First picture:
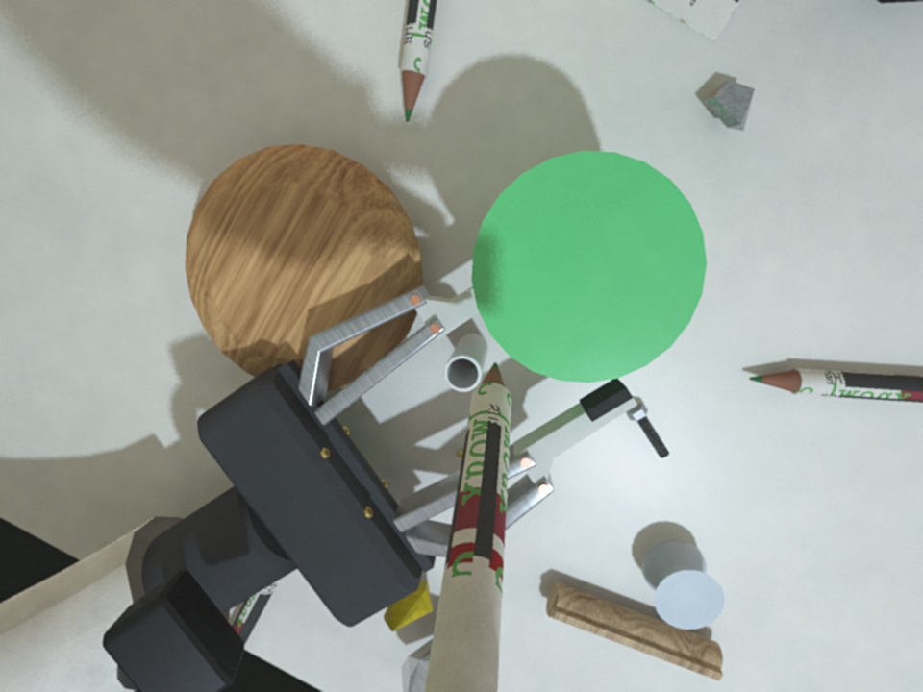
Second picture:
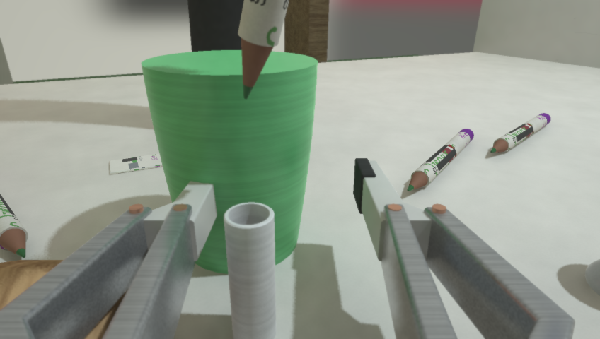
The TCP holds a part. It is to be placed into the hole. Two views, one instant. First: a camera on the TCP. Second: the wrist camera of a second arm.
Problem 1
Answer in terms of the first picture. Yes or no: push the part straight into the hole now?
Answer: No. Tilt the part's back end 18.7° up in the image, pivoting on its leading end. Move the part 15.7 mm left and 13.5 mm down in the image. Then push it straight in.

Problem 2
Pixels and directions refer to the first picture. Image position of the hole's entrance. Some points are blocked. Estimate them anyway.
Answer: (462, 373)

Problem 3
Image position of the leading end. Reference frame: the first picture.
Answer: (495, 363)

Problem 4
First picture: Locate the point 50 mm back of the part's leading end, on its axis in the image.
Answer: (485, 459)

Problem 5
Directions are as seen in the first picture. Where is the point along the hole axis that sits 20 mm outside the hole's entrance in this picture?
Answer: (457, 386)

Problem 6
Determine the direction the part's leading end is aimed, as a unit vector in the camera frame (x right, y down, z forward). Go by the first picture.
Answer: [0.11, -0.51, 0.85]

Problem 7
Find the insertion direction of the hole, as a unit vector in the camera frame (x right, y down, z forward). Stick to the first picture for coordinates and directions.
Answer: [0.11, -0.21, 0.97]

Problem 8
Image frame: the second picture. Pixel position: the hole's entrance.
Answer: (249, 213)

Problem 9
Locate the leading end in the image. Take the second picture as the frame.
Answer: (245, 98)

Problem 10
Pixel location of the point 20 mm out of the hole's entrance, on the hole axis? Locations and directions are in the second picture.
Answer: (246, 158)

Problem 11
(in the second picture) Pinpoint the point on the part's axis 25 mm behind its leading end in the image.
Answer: (260, 27)

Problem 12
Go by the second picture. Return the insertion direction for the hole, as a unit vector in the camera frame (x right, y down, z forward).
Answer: [-0.01, 0.92, 0.40]

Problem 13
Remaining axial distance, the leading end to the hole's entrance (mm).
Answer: 34.6 mm

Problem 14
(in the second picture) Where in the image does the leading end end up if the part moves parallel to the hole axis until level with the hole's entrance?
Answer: (249, 186)

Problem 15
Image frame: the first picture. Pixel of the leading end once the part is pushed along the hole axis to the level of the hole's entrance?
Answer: (498, 344)

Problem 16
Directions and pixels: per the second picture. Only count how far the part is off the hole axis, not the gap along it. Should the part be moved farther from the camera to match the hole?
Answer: No

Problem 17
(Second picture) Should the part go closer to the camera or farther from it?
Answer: Closer

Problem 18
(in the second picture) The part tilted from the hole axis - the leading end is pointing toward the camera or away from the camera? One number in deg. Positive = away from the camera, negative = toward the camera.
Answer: 13.3
